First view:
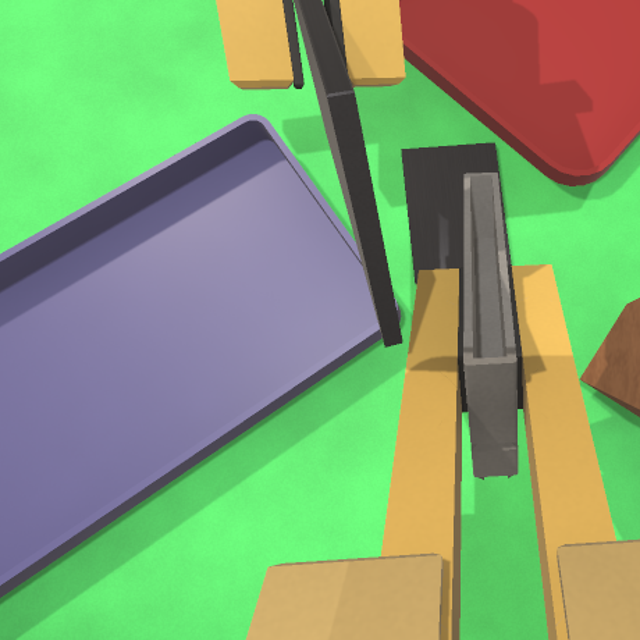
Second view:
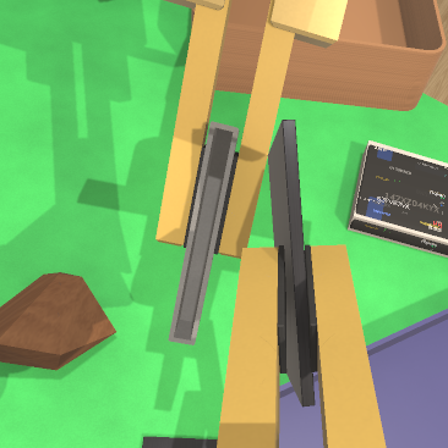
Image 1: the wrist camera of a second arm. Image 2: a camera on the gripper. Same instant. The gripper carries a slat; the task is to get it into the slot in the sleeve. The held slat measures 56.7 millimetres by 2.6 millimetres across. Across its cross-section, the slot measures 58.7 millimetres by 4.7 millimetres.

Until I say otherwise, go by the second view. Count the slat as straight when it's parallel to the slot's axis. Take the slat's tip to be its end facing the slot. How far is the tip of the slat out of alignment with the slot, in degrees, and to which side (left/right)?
2 degrees, left
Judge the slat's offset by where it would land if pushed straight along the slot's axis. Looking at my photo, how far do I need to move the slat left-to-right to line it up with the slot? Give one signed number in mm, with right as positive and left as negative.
-21 mm
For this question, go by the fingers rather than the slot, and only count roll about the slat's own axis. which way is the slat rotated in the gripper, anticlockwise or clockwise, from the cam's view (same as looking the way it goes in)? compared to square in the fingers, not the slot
anticlockwise
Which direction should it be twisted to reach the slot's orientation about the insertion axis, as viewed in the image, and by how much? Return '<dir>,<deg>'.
clockwise,16
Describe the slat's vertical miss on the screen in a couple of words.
Too far down
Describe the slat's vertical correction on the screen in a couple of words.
Move it up
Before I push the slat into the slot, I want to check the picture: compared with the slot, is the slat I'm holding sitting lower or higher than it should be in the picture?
lower
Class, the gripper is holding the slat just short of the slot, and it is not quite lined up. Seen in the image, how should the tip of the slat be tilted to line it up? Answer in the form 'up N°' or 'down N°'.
up 12°
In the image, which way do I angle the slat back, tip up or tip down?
Tip up
